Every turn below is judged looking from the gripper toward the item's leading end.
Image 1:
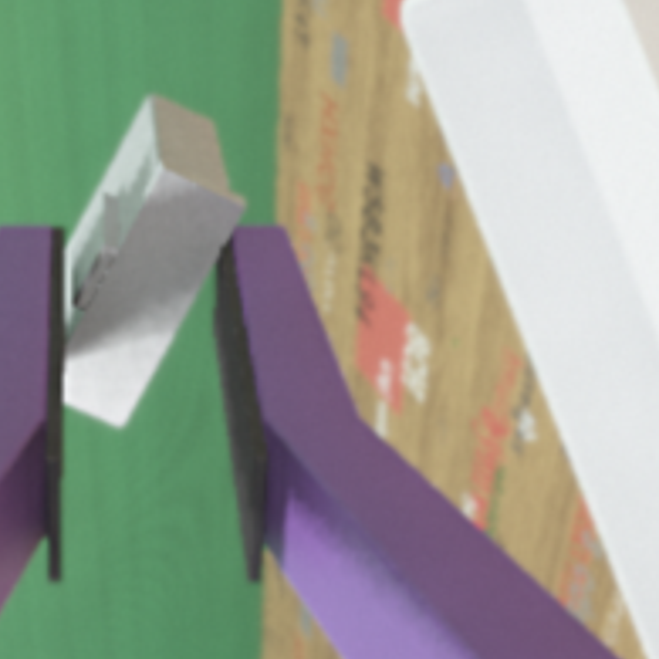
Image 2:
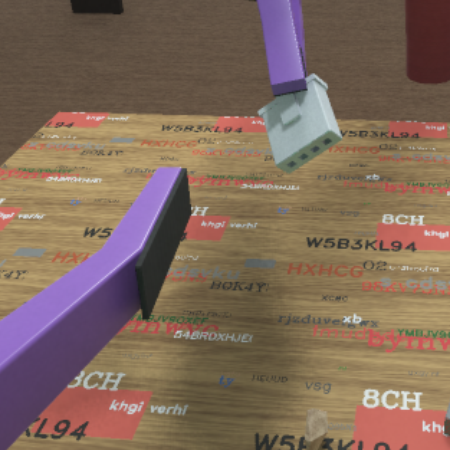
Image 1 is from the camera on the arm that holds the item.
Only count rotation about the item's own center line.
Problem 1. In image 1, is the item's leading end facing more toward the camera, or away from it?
away
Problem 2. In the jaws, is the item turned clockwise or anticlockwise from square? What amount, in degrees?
26° clockwise
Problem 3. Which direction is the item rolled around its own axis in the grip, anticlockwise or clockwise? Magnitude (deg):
26° clockwise
